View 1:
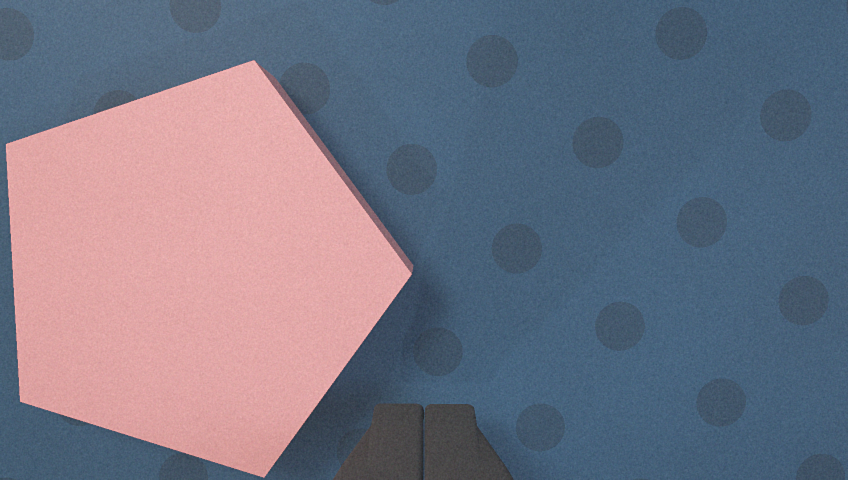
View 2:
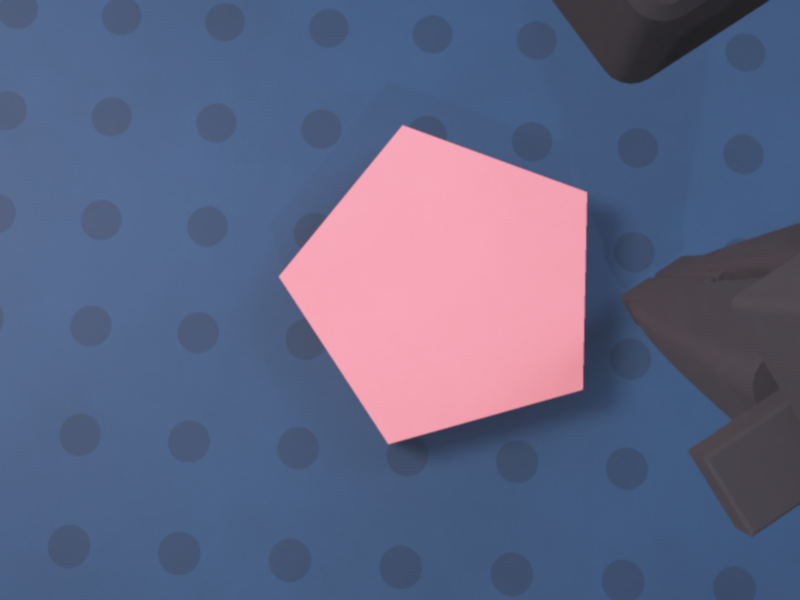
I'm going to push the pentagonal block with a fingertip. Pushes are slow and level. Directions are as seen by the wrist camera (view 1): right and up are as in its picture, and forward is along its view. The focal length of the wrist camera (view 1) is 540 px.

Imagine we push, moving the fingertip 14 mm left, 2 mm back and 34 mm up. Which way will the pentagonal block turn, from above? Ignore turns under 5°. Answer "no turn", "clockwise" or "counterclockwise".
counterclockwise

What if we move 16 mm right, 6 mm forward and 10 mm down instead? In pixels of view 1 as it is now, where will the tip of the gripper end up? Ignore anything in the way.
[494, 458]

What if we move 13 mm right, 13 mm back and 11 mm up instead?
[490, 387]

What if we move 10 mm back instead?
[424, 441]
